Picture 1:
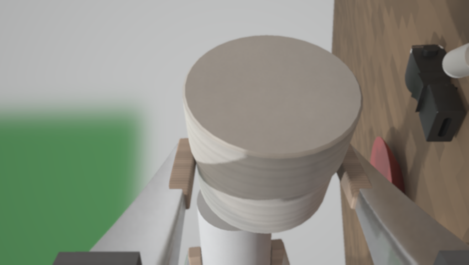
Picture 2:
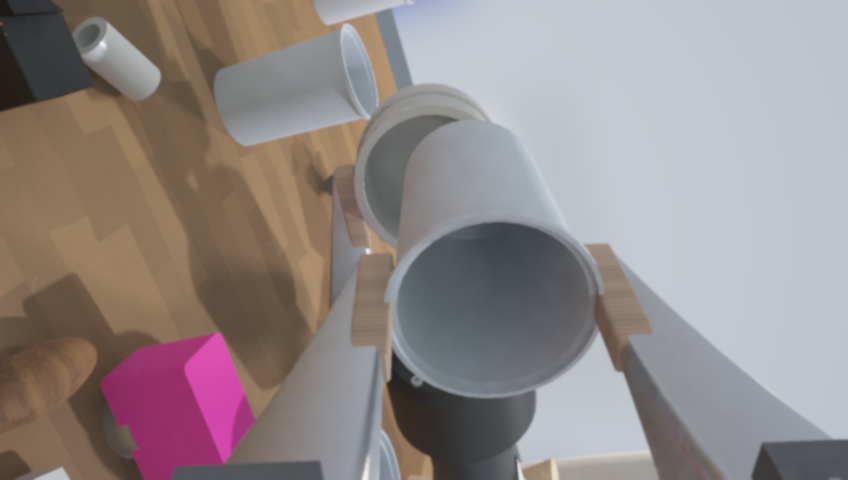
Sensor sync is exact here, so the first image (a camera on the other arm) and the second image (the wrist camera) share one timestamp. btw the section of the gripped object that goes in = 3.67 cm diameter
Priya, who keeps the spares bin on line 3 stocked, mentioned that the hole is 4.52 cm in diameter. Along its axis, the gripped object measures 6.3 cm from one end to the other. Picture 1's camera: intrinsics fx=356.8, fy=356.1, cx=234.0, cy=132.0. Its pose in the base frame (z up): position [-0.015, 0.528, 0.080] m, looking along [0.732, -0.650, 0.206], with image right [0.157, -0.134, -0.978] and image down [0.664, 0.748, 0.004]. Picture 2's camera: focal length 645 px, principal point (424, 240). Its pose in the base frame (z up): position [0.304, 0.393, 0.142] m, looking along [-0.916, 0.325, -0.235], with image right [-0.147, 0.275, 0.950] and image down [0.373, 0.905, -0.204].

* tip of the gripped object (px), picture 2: (470, 183)
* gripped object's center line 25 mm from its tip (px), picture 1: (235, 229)
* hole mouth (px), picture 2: (431, 183)
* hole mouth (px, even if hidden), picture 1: (262, 174)
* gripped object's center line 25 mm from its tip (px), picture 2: (477, 224)
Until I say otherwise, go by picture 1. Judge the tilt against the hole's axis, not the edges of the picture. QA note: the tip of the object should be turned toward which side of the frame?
Right
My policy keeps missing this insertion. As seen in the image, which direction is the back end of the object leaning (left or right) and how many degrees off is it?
Right, 2 degrees
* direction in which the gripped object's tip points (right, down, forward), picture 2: [-0.01, -0.48, 0.88]
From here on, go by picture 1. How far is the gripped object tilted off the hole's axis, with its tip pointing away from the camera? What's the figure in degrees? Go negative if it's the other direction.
9
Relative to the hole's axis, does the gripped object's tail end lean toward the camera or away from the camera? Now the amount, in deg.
9° toward
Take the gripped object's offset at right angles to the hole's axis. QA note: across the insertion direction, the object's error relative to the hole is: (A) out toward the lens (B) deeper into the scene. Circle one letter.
B
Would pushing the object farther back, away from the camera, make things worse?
Yes
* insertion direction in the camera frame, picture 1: [0.00, -0.66, -0.76]
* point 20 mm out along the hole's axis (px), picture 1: (259, 199)
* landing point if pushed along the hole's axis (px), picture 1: (235, 161)
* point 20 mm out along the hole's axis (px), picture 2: (433, 201)
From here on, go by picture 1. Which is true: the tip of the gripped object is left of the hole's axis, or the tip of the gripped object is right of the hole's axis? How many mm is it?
11.5 mm left
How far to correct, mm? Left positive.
-11.5 mm
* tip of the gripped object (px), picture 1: (234, 198)
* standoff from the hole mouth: 30.6 mm
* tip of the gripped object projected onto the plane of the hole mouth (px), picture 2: (463, 159)
